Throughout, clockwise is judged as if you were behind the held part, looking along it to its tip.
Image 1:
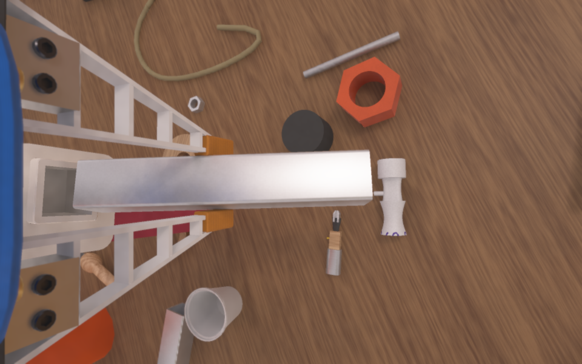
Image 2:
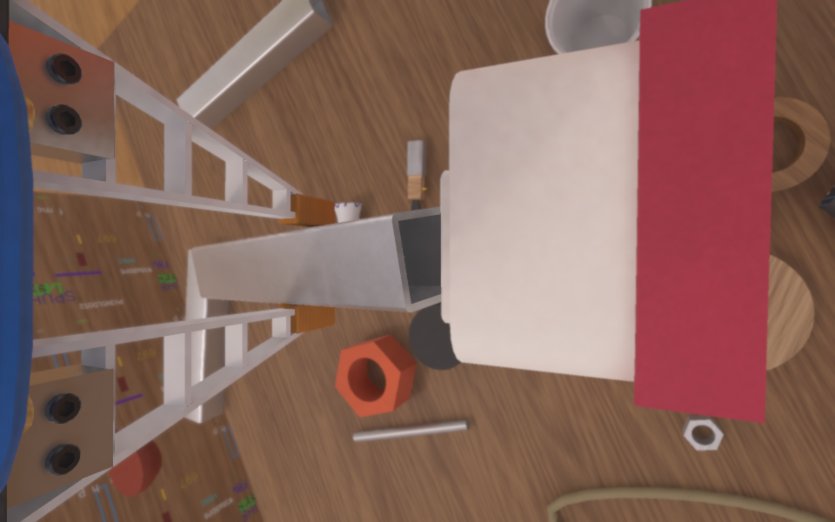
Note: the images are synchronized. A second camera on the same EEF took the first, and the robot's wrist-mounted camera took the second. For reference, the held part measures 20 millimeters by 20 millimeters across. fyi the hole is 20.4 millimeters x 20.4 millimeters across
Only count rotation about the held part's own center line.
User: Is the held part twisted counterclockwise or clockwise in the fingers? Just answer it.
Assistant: clockwise
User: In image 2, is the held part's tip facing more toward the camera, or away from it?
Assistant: toward
